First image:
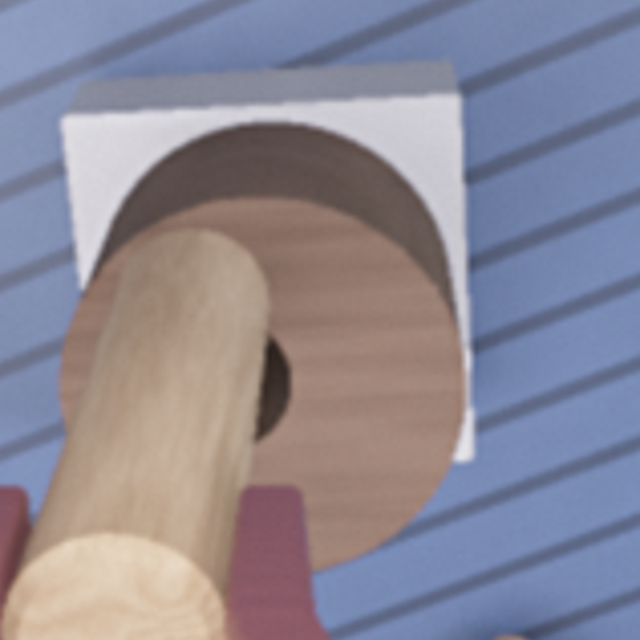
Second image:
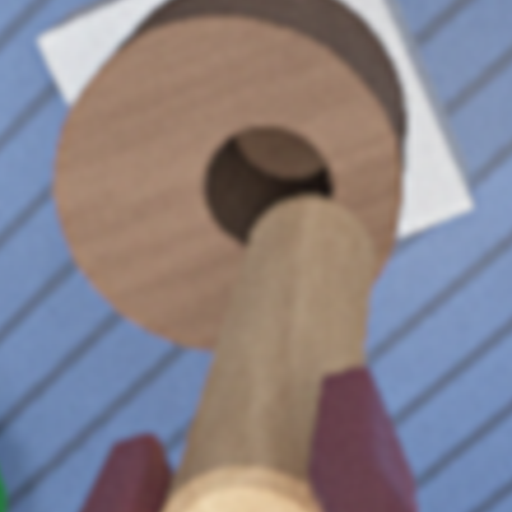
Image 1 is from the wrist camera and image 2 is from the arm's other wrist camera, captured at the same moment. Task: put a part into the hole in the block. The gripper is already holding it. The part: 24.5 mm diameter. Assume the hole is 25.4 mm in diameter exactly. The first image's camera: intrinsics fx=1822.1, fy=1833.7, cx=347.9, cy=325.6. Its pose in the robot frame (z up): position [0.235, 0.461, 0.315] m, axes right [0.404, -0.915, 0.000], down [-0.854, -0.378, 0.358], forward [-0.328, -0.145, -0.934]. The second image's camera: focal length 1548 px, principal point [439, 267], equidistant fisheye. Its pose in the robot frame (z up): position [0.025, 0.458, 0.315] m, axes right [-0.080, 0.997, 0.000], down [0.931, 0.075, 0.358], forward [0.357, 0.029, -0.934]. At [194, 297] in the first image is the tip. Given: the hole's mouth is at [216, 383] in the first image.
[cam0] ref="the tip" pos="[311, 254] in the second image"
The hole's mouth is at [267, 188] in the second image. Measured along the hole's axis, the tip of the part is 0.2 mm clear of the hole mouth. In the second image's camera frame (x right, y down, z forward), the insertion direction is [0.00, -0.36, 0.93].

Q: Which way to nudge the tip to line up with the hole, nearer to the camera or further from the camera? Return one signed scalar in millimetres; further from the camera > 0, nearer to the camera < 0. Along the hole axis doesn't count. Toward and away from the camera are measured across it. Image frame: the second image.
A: -10.5
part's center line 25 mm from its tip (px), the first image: [181, 353]
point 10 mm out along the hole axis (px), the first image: [212, 407]
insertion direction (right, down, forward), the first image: [0.00, -0.36, 0.93]
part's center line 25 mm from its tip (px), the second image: [301, 304]
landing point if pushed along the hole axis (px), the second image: [311, 254]
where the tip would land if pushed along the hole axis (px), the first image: [194, 296]
